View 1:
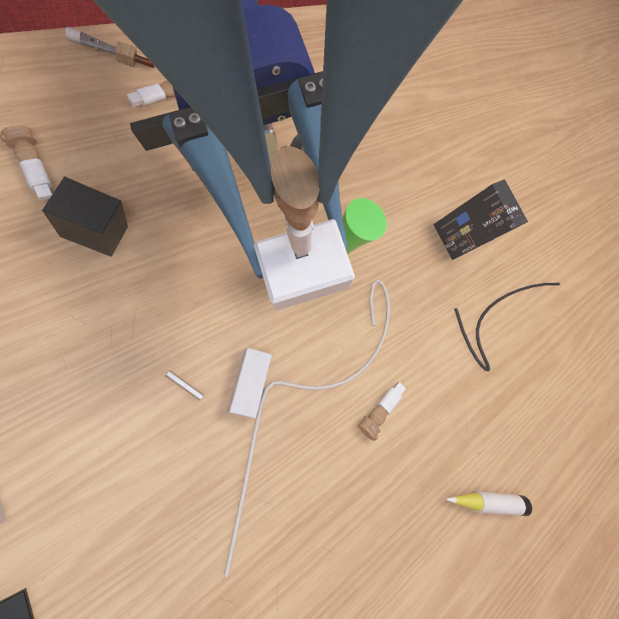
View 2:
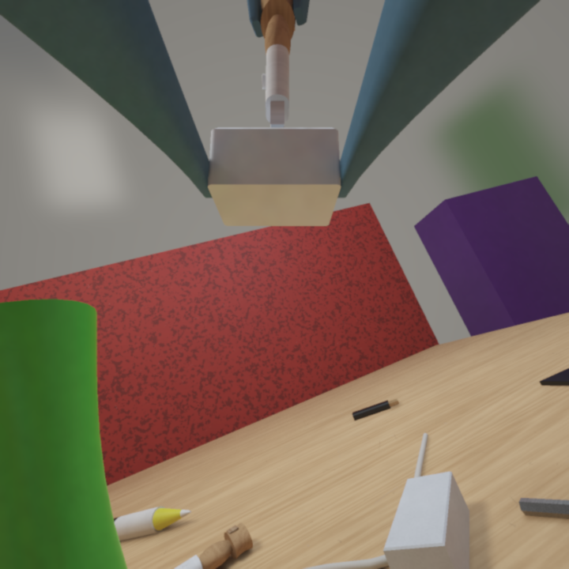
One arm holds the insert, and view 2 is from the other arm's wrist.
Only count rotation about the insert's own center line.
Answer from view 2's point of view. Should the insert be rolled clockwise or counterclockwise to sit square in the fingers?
Counterclockwise
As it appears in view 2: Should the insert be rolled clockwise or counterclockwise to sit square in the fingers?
Counterclockwise
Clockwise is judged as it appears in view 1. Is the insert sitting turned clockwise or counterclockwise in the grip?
Counterclockwise
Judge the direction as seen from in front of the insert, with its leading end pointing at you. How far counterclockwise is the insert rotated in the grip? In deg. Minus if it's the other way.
-18.0
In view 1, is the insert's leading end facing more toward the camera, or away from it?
Away
